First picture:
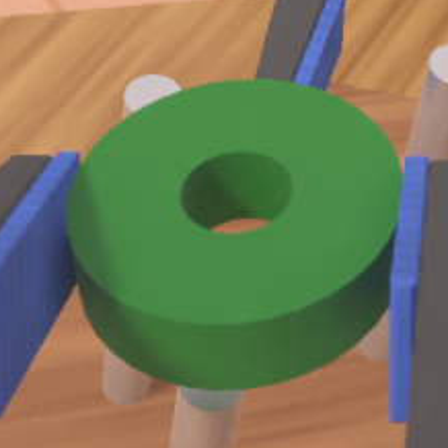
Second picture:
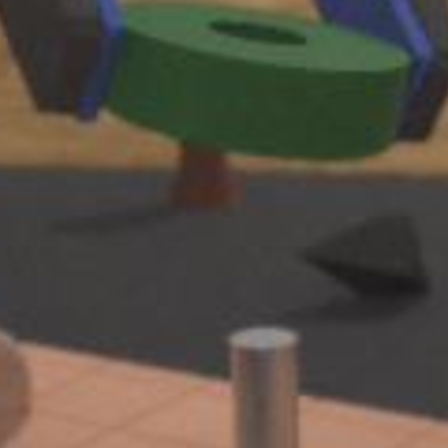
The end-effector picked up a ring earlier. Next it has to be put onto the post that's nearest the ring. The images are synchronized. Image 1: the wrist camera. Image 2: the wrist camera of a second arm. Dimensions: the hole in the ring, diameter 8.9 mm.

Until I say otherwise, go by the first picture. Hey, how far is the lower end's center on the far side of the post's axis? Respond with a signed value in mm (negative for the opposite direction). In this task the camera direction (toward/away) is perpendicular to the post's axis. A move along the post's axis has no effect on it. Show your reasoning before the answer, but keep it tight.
The first picture: lower end at x=243, y=258, post at x=212, y=381
The second picture: lower end at x=242, y=119, post at x=263, y=338
Let g be the gap along the axis, d the offset away from the first picture's camera, and s the offset to the right in the first picture
s ≈ 1.0 mm
In the first picture it looks 9.8 mm out along the axis: 0.51 g + 0.86 d - 0.01 s = 9.8
In the second picture it looks 19.6 mm out along the axis: 0.95 g - 0.28 d - 0.1 s = 19.6
Solving: g = 20.5 mm, d = -0.8 mm
Final answer: -0.8

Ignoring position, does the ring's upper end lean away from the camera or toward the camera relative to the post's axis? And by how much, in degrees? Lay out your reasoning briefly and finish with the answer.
Lower end at x=243, y=258
10 mm back along its center line: x=234, y=171
If it were straight, that would be at x=256, y=184
The difference has a component of 11.2 px away from the camera
At about 10.27 px/mm, that's 11.2 / 10.27 = 1.1 mm
Its upper end leans asin(1.1 / 10) = 6° that way, so its lower end points toward the camera
Final answer: Away, 6°

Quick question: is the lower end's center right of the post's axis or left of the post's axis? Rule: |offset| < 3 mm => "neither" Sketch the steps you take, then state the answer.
Lower end at x=243, y=258, post at x=212, y=381
Gap along the axis ≈ 20.4 mm
Pushed straight on, it lands at x=221, y=390
Its miss has a component of 10.7 px right
Scale that way ≈ 11.05 px/mm
Offset = 10.7 / 11.05 = 1.0 mm
Final answer: neither

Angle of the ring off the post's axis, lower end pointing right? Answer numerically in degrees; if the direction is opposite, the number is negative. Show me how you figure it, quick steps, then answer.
Lower end at x=243, y=258
10 mm back along its center line: x=234, y=171
If it were straight, that would be at x=256, y=184
The difference has a component of 23.4 px left
At about 12.78 px/mm, that's 23.4 / 12.78 = 1.8 mm
Its upper end leans asin(1.8 / 10) = 10° that way, so its lower end points right
Final answer: 10
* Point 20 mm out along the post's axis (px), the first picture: x=232, y=252
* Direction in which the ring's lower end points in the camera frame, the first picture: [-0.02, 0.82, 0.57]
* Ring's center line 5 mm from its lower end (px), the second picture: x=252, y=64
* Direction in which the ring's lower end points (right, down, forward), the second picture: [-0.13, 0.94, 0.32]
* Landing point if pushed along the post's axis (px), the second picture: x=250, y=337
